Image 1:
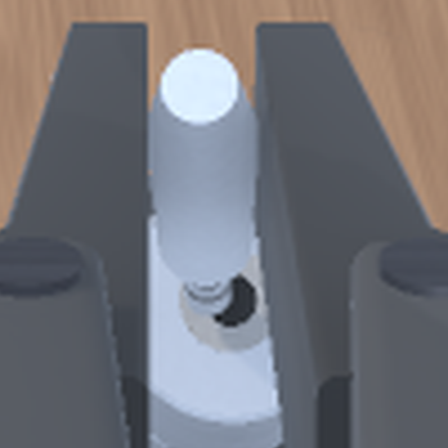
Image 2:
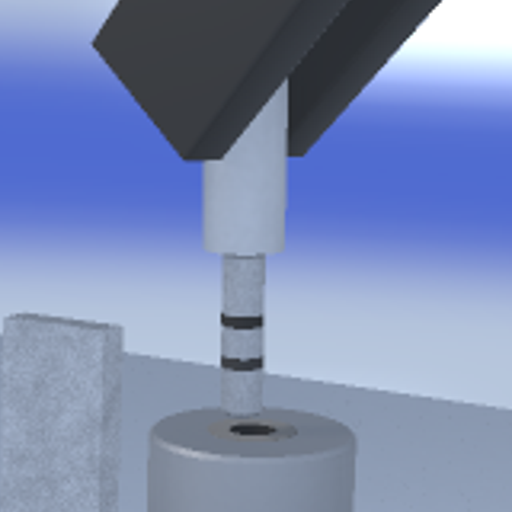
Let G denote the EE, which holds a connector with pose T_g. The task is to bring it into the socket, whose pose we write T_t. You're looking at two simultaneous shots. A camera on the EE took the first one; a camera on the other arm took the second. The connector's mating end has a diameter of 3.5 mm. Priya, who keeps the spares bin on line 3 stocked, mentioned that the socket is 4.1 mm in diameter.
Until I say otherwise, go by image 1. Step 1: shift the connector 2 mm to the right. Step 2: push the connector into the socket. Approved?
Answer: Yes. It's already straight, so go ahead.
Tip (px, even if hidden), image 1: (207, 294)
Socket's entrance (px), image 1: (230, 299)
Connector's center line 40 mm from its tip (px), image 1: (200, 97)
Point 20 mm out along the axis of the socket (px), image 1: (241, 214)
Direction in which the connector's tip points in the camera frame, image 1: [0.02, 0.53, 0.85]
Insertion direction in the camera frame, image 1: [-0.01, 0.54, 0.84]
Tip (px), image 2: (241, 414)
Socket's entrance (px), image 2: (252, 430)
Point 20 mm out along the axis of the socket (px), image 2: (259, 193)
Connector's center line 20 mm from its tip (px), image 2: (244, 174)
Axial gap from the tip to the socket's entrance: 2 mm
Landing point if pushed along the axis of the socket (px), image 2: (241, 434)
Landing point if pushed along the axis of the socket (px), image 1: (207, 300)
